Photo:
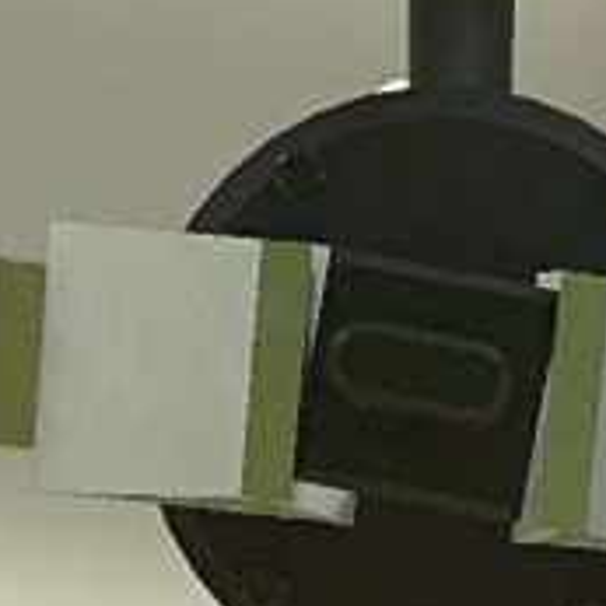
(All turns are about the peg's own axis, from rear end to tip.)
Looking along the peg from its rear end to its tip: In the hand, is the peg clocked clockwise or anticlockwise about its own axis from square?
Anticlockwise
